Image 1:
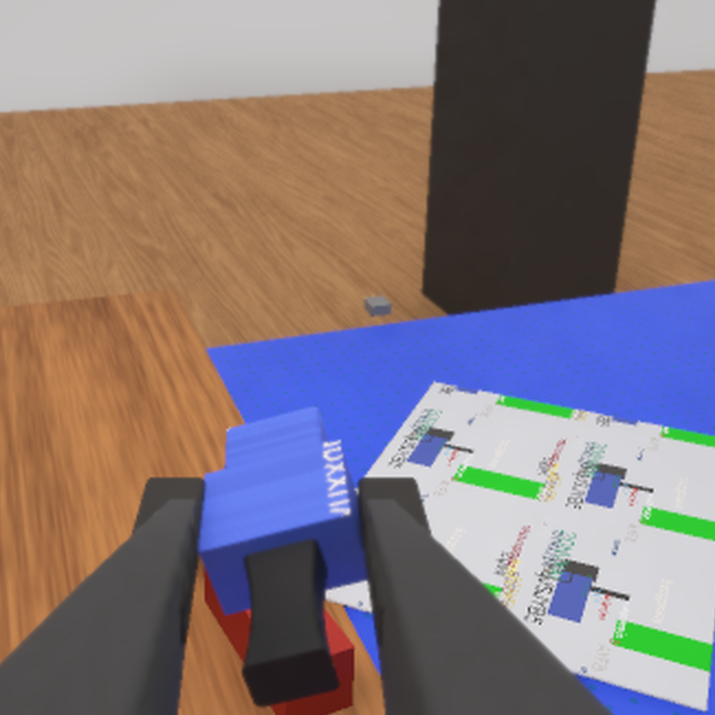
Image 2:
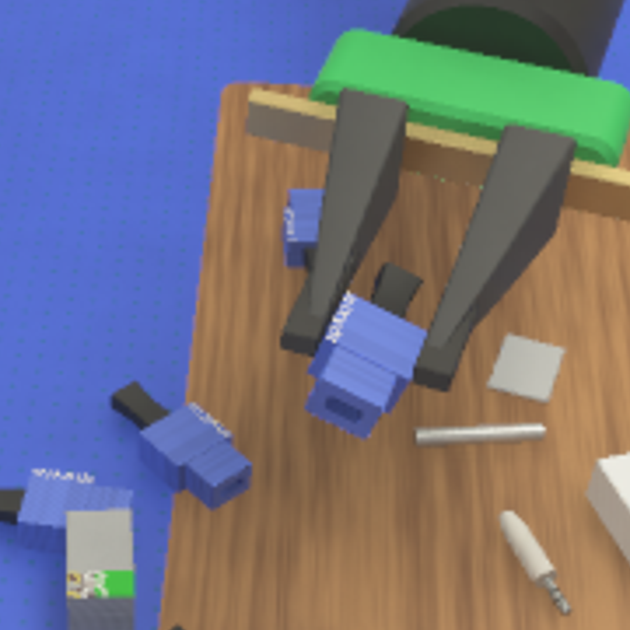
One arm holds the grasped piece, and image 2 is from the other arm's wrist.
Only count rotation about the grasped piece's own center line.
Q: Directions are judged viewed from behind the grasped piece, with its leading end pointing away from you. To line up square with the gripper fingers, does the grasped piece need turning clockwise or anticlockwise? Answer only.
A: Clockwise
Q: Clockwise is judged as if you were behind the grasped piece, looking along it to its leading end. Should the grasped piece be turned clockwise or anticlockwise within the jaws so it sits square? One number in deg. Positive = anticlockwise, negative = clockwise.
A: -16
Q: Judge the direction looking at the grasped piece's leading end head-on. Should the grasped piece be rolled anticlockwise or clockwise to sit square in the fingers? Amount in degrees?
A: Anticlockwise, 16°
